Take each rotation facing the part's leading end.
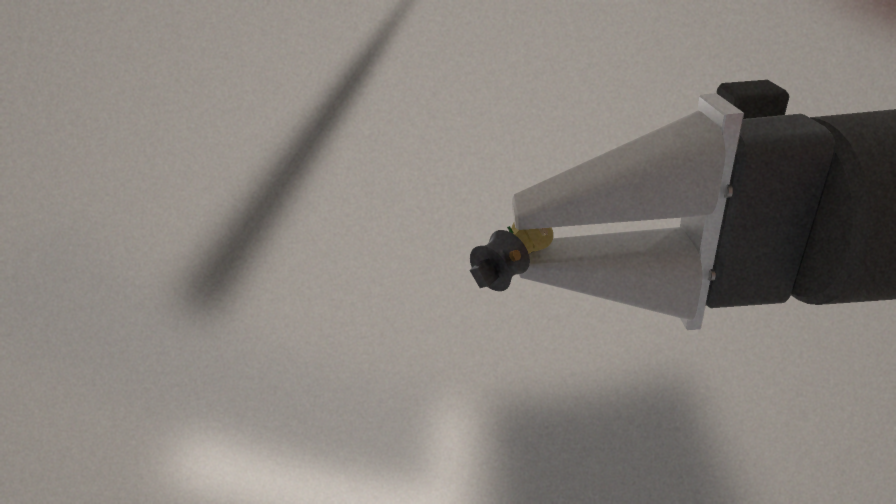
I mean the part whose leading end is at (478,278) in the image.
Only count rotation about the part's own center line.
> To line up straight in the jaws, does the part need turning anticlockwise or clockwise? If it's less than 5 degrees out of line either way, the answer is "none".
Clockwise
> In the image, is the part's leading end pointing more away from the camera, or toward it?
Toward
